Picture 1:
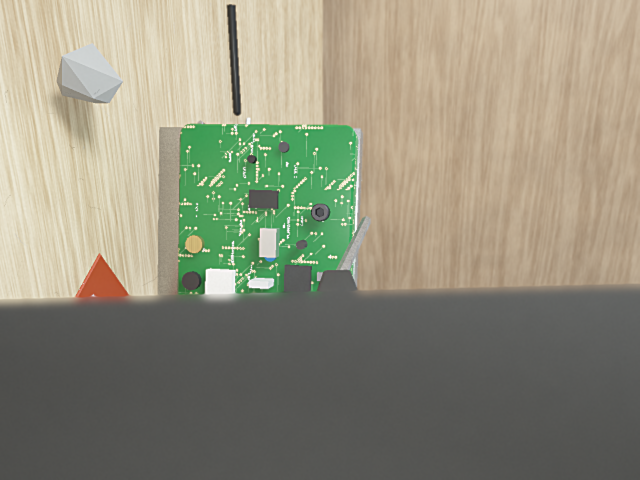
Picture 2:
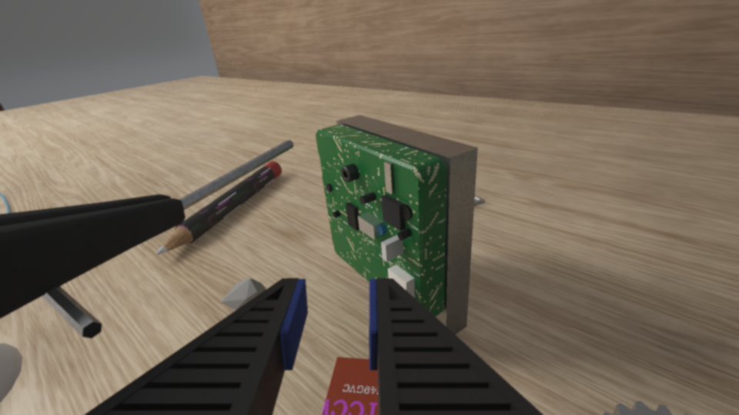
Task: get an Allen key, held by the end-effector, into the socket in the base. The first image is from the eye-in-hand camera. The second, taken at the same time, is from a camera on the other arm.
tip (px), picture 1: [366, 220]
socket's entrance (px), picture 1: [319, 212]
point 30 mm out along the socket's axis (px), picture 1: [303, 212]
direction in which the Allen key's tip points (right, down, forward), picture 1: [0.25, -0.40, 0.88]
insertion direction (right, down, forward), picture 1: [0.16, -0.06, 0.99]
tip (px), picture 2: [290, 143]
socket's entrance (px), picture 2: [345, 174]
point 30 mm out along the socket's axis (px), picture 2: [273, 199]
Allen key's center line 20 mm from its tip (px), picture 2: [244, 169]
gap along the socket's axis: 20.2 mm
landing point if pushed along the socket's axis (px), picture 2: [341, 129]
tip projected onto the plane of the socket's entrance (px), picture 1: [370, 219]

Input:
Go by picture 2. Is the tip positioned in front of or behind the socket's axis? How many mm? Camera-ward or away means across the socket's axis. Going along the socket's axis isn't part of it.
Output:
8.5 mm in front

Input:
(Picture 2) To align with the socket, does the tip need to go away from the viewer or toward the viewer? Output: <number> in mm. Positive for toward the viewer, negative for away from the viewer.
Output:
-8.5

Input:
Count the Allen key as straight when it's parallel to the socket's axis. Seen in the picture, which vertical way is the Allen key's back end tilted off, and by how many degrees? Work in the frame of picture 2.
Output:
Down, 12°

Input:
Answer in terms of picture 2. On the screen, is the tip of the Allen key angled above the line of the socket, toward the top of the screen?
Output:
Yes

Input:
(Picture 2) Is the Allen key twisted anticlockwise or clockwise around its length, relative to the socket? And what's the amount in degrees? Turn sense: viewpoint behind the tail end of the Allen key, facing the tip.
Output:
Hard to tell from this view: somewhere between 24° clockwise and 4° anticlockwise. I'd look again from closer, or from another side.

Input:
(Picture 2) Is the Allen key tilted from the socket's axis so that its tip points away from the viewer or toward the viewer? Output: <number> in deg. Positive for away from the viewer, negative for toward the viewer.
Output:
17

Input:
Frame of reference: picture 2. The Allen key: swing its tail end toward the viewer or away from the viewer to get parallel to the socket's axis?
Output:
away

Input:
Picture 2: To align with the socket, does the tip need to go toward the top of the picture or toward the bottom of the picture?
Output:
down

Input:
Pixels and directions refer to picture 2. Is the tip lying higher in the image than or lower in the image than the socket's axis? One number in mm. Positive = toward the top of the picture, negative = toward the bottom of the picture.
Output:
16.5
